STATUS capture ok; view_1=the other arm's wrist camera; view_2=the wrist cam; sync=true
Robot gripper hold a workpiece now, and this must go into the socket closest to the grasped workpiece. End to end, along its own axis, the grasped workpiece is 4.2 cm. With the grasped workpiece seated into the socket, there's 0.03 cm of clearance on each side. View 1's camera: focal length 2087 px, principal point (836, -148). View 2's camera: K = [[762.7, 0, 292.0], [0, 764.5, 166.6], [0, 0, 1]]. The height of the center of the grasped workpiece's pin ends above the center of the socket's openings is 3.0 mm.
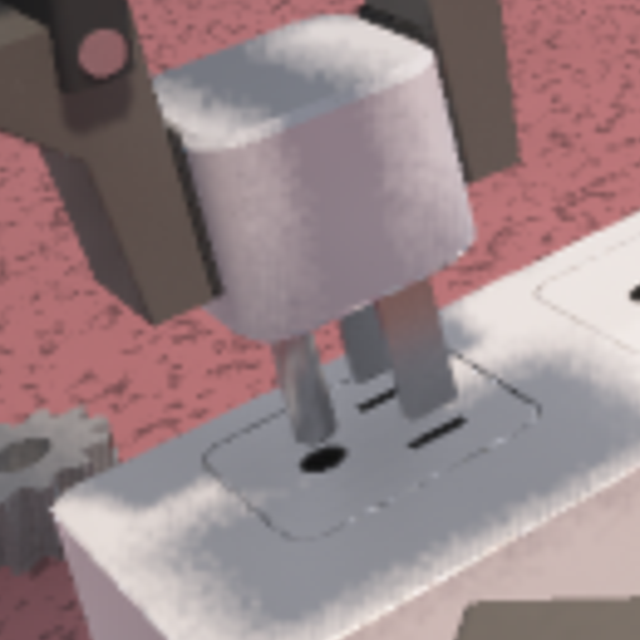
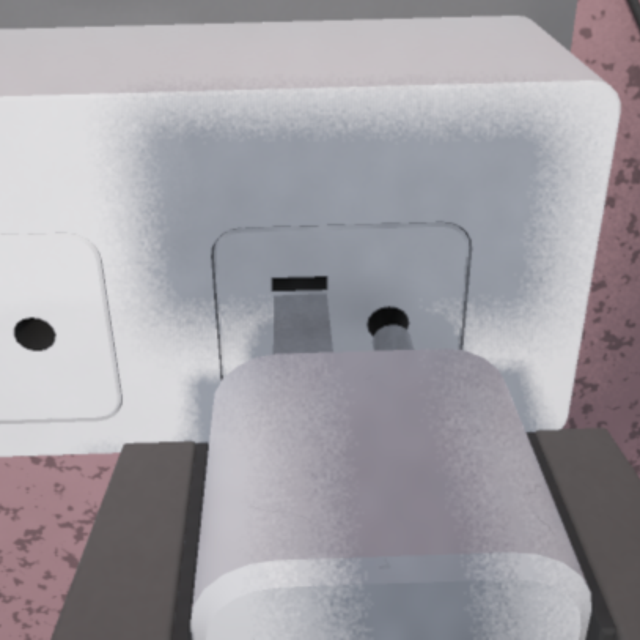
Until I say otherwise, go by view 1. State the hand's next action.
It's lined up and straight, so push it straight in.
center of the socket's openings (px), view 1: (370, 435)
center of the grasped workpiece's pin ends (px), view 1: (364, 411)
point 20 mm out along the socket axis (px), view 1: (329, 276)
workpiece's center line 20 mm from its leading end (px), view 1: (323, 252)
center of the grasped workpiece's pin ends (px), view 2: (343, 340)
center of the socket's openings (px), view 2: (341, 325)
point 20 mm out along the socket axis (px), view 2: (356, 446)
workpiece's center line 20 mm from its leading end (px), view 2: (359, 468)
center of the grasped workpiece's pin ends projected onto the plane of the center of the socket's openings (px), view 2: (341, 325)
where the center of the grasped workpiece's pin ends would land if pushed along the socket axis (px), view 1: (370, 435)
